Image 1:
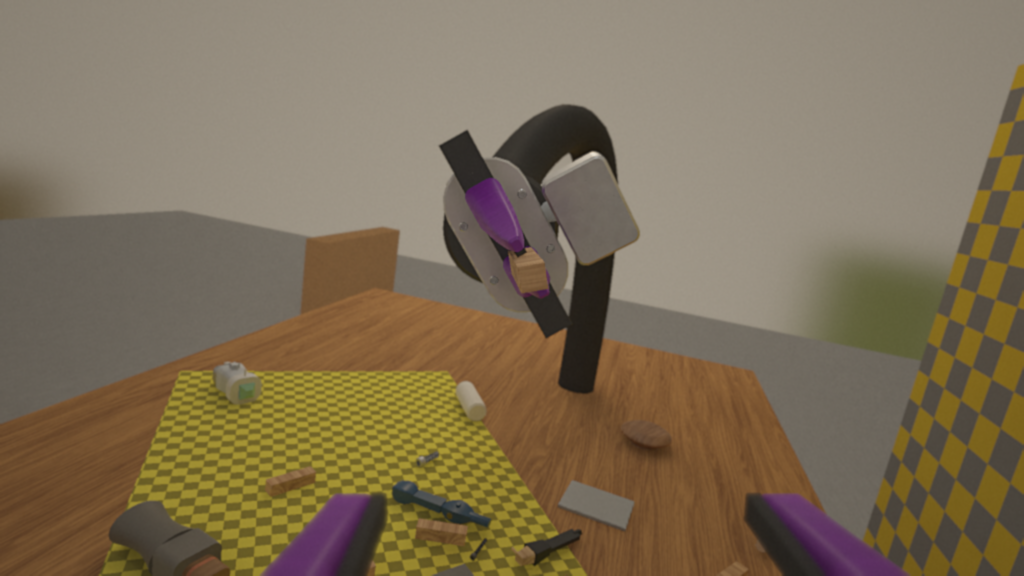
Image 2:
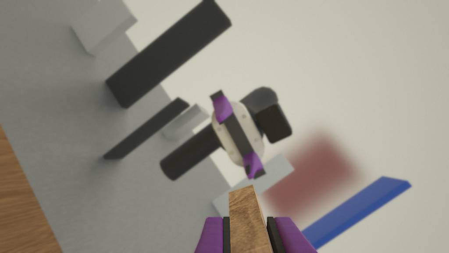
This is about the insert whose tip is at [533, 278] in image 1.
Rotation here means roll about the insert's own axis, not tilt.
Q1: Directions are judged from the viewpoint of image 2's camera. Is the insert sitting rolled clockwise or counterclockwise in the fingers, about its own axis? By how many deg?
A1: 20 deg counterclockwise
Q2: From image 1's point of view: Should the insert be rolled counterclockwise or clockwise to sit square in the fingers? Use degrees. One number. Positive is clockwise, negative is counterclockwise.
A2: -20
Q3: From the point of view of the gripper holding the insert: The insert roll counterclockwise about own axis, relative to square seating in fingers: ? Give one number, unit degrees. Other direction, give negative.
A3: 20
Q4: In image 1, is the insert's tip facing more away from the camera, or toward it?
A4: toward
